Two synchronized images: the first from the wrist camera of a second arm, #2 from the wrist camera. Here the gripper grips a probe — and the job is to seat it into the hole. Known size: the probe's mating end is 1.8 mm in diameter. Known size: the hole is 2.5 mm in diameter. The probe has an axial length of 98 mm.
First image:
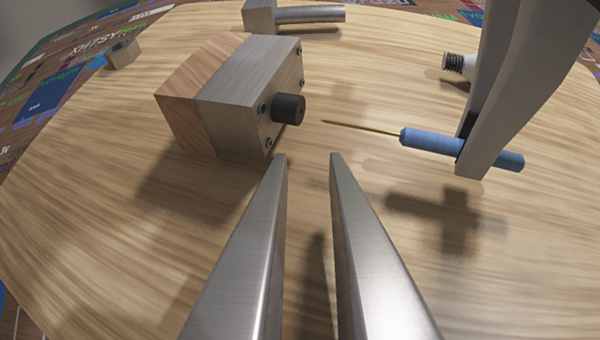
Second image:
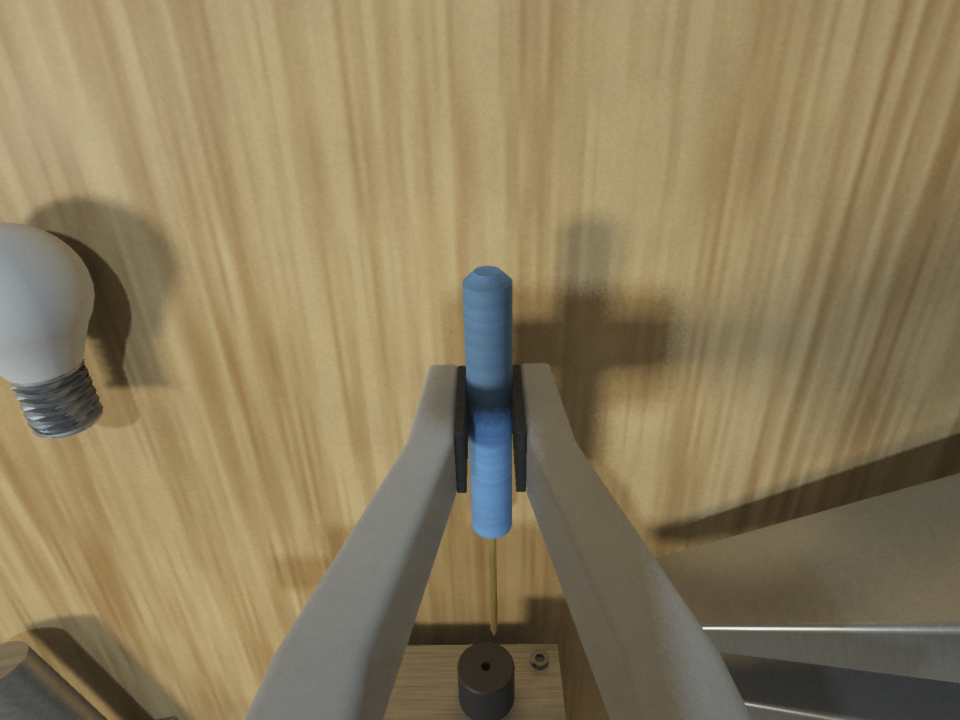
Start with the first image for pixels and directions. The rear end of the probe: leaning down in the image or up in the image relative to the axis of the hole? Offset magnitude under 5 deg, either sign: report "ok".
ok
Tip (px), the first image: [320, 120]
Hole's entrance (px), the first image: [300, 111]
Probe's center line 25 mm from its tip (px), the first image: [374, 130]
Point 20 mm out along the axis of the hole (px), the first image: [342, 118]
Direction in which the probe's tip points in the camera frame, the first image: [-0.94, -0.21, 0.26]
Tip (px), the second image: [494, 635]
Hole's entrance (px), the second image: [485, 666]
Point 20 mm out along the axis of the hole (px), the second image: [484, 615]
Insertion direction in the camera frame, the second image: [0.02, 0.86, 0.50]
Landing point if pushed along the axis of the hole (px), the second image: [494, 660]
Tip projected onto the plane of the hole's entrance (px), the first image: [299, 116]
